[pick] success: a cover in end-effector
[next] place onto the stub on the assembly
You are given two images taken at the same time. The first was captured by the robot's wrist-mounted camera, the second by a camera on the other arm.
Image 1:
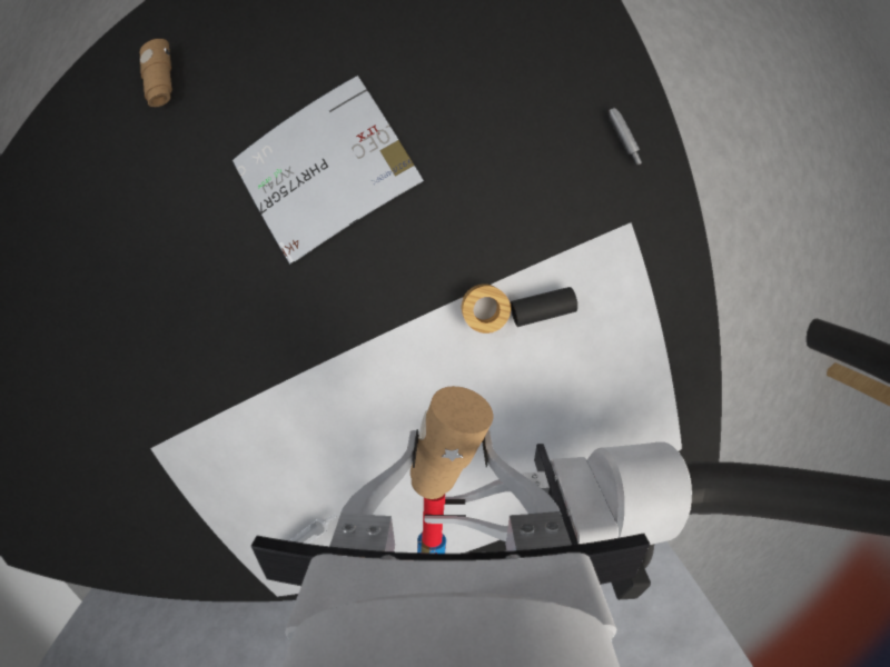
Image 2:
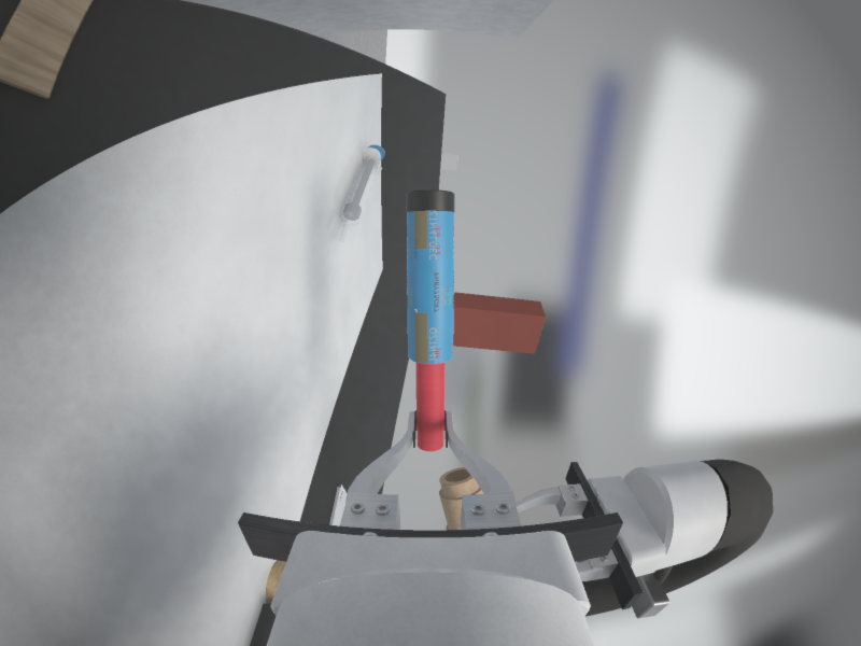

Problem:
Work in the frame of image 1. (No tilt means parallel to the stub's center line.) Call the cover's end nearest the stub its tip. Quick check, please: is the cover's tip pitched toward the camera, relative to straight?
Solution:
No

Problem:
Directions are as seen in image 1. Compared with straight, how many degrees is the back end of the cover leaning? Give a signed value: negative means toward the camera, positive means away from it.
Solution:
-14.0°

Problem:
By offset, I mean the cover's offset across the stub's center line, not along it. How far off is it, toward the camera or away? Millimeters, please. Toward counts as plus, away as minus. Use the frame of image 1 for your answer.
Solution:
+15.0 mm

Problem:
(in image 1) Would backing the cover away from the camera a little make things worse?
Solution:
No

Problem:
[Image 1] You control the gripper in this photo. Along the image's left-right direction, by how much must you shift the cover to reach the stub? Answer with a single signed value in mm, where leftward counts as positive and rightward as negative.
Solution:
-3.4 mm

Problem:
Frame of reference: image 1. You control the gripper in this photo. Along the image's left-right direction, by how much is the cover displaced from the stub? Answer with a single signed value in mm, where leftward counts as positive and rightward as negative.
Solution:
+3.4 mm

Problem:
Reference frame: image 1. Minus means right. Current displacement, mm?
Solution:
3.4 mm

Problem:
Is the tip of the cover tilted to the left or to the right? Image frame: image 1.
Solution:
The tip is tilted to the left.

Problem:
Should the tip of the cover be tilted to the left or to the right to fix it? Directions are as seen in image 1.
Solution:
The tip should be tilted to the right.
